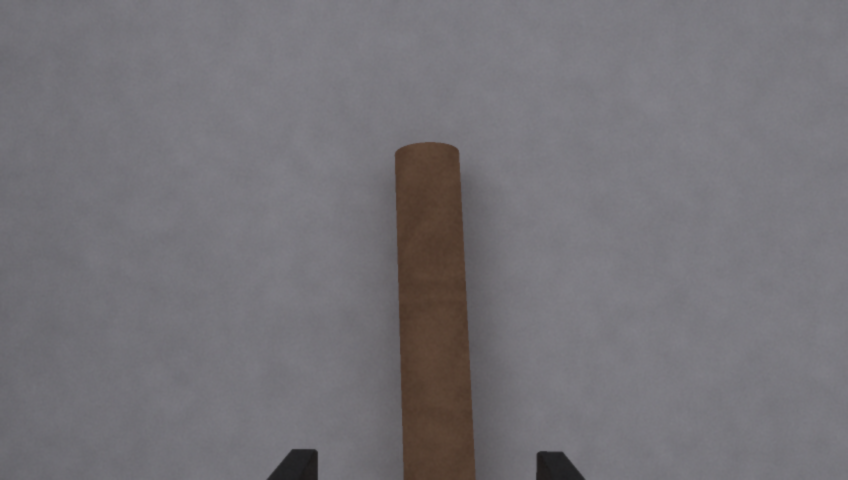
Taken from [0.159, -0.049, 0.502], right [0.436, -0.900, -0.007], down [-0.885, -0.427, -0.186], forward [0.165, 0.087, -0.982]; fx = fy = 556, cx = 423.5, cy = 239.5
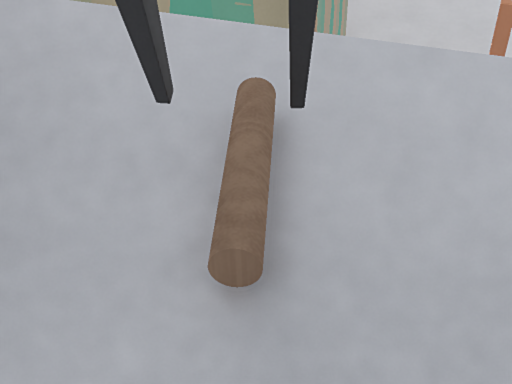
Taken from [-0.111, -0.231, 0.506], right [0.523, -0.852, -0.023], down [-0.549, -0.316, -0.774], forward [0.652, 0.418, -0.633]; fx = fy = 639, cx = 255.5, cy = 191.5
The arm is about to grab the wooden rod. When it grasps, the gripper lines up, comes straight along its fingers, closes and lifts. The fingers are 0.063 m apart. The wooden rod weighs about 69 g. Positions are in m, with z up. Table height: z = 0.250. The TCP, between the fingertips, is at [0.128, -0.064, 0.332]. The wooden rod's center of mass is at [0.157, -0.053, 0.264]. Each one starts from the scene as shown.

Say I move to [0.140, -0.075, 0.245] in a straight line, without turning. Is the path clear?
No.

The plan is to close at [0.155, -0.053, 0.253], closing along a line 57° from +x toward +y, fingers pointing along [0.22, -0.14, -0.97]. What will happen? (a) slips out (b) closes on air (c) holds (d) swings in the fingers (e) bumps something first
e

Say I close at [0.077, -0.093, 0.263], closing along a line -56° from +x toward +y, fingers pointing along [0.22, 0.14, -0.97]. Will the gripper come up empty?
No.

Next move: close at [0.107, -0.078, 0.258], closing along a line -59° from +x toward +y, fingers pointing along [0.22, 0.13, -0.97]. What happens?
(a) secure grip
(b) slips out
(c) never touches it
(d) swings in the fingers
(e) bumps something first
a

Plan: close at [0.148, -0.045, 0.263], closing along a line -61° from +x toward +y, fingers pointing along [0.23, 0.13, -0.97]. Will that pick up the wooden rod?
Yes.

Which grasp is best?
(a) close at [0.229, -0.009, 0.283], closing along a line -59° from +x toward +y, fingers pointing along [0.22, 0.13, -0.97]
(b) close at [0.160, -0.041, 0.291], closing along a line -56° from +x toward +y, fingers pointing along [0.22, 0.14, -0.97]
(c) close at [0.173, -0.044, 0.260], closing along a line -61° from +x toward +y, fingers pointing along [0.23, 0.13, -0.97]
(c)

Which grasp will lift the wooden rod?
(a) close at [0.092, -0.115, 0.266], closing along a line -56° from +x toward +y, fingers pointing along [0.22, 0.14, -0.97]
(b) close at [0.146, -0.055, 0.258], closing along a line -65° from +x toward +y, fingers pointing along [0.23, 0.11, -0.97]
(b)
